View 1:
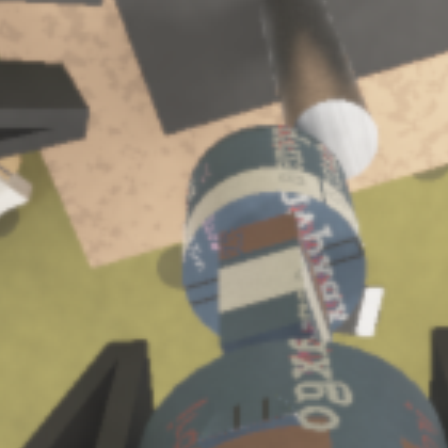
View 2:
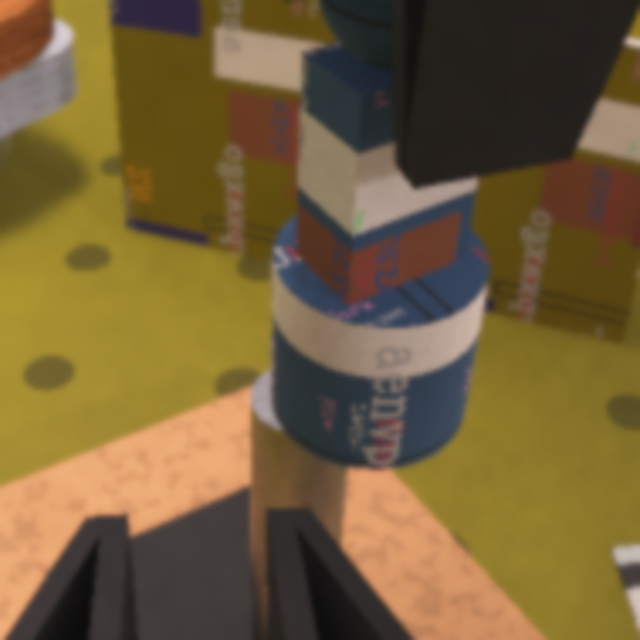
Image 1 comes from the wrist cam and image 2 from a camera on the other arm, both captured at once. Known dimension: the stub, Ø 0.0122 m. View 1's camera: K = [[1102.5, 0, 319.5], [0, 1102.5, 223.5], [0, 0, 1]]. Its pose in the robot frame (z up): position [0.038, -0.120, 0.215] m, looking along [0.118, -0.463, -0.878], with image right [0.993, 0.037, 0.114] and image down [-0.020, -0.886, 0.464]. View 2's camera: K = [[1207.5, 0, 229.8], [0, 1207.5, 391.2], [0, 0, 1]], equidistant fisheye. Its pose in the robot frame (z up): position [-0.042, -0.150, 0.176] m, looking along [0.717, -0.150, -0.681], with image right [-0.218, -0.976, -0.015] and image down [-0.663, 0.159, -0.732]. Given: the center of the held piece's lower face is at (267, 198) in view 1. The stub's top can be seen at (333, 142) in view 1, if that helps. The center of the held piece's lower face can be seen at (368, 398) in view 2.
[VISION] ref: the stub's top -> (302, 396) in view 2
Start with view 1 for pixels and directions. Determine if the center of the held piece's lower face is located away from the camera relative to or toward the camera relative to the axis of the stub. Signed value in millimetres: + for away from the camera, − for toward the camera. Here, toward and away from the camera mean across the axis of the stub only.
2.4
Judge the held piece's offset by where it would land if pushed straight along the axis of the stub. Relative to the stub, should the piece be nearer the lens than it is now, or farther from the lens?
Nearer
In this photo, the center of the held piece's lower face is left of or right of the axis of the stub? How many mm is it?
10.3 mm left
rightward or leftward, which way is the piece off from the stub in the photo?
leftward
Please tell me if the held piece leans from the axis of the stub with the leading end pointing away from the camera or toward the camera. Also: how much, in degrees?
0.6 degrees away
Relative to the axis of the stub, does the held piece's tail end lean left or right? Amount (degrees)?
1.7 degrees left
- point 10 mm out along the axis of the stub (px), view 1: (343, 173)
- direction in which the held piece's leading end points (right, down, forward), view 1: [-0.08, -0.46, 0.88]
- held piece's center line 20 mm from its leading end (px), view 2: (381, 254)
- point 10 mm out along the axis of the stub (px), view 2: (304, 331)
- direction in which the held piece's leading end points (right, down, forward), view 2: [0.01, 0.71, 0.70]
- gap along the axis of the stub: 7.3 mm
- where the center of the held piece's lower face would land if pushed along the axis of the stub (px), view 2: (364, 445)
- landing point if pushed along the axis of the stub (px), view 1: (264, 174)
